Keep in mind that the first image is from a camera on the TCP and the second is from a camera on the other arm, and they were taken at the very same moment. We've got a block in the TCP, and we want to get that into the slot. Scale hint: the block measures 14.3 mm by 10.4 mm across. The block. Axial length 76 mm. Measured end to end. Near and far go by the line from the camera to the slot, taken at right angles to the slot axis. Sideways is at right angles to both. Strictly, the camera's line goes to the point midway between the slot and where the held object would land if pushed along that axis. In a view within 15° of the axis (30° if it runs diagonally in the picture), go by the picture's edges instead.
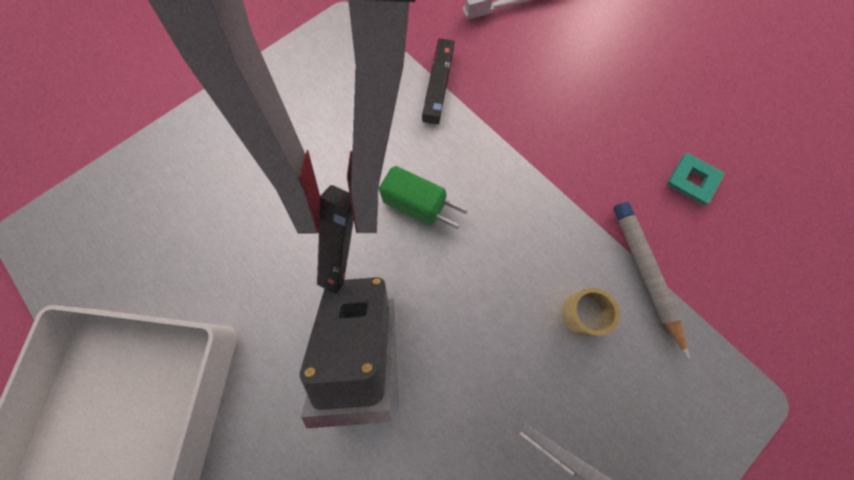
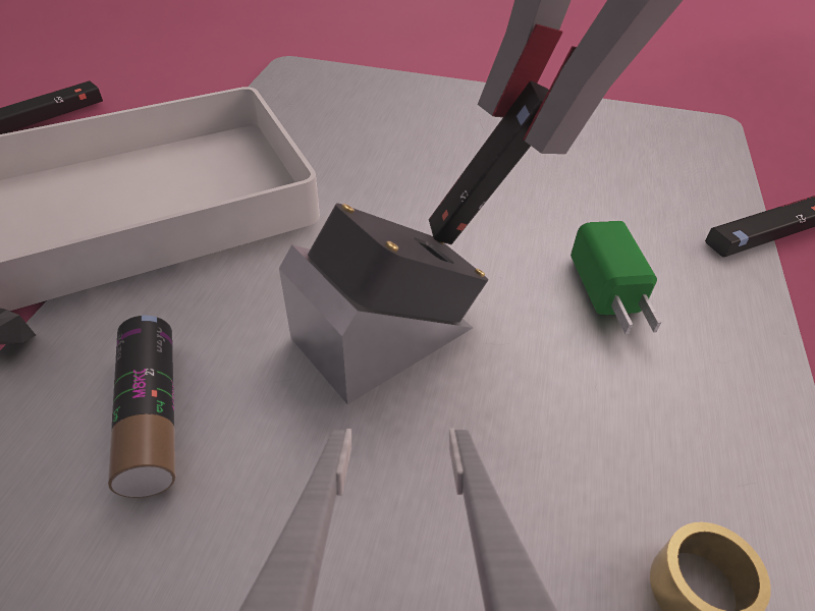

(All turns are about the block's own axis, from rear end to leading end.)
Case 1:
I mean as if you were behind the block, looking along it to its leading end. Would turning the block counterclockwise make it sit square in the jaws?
Yes
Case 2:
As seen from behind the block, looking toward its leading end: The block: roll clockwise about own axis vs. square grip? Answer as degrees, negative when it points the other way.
23.1
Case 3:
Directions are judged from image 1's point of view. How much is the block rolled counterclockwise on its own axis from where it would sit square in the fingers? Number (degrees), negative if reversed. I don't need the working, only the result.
-23.1
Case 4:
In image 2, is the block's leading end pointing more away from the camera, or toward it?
Away
